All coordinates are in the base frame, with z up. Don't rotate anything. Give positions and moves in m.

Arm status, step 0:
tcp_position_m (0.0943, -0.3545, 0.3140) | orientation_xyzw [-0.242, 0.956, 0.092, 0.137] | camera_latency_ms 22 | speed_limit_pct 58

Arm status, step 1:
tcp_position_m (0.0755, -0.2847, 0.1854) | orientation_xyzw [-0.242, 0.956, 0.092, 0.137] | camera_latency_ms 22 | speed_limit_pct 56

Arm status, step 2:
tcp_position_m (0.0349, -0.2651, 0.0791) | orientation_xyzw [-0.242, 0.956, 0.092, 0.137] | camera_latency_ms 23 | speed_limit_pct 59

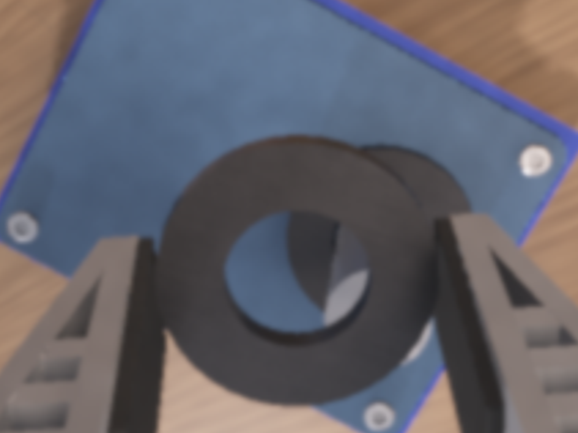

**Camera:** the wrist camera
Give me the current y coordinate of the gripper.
-0.2651

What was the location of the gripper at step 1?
(0.0755, -0.2847, 0.1854)
